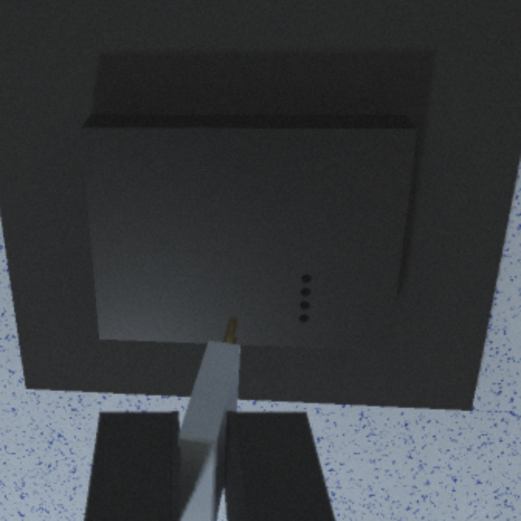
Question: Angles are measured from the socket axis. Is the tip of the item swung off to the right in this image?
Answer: Yes.

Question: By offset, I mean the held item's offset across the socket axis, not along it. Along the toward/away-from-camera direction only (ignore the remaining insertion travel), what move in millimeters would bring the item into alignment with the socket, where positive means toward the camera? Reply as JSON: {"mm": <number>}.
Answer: {"mm": -19}

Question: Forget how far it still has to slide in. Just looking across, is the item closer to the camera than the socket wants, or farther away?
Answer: closer

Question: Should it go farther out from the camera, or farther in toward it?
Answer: Farther out from the camera, 19 mm.

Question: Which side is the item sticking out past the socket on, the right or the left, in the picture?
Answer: left

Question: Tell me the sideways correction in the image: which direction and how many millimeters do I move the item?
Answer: Right, 14 mm
